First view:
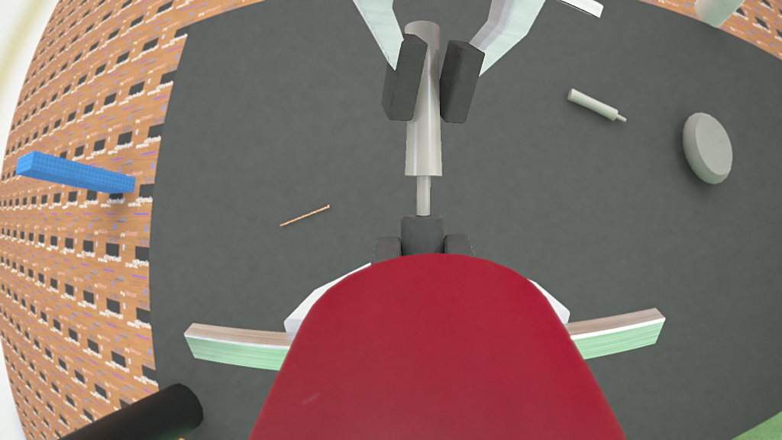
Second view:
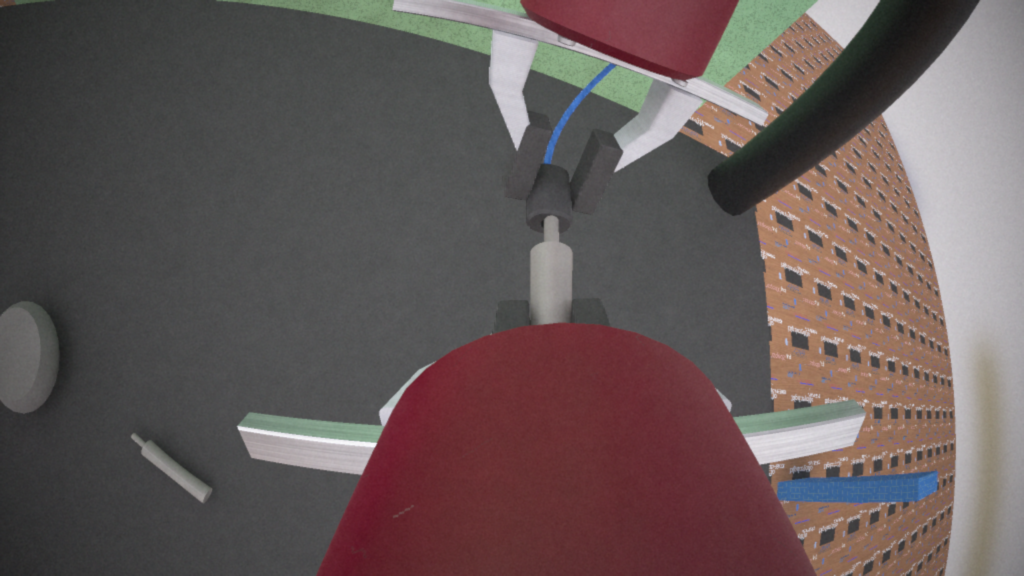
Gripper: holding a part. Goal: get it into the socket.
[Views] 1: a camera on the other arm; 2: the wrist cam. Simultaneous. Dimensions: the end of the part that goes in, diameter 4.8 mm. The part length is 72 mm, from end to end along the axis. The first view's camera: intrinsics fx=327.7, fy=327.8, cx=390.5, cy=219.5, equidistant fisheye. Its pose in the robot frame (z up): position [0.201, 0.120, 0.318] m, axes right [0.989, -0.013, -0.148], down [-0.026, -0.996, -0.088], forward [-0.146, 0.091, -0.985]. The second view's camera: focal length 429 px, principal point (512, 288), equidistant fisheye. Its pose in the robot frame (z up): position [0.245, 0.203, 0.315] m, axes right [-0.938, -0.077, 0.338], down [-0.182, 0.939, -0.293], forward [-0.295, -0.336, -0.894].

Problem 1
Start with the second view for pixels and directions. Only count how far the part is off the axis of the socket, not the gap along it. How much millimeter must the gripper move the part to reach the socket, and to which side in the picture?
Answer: 1.2 mm to the left
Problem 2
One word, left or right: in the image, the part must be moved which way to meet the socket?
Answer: left
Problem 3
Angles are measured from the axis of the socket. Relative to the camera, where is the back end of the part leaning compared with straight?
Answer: Toward the camera
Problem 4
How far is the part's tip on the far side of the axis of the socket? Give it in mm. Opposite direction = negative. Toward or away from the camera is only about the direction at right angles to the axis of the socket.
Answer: -2.8
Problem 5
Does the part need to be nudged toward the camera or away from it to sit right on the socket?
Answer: Away from it
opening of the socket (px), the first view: (423, 215)
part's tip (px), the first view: (423, 215)
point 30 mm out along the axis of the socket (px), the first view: (420, 135)
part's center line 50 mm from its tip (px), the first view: (423, 80)
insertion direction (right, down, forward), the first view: [0.04, 1.00, 0.06]
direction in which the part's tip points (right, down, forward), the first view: [0.00, 0.99, 0.11]
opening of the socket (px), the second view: (548, 224)
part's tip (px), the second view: (551, 219)
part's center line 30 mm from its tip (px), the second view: (551, 297)
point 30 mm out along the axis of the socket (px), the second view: (549, 303)
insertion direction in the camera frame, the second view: [0.02, -0.88, 0.47]
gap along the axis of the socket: 0.3 mm
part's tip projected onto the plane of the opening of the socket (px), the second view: (551, 219)
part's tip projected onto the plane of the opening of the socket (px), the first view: (423, 215)
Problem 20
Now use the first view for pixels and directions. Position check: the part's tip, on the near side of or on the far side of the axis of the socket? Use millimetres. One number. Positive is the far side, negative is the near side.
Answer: -3.0
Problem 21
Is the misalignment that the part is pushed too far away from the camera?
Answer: No
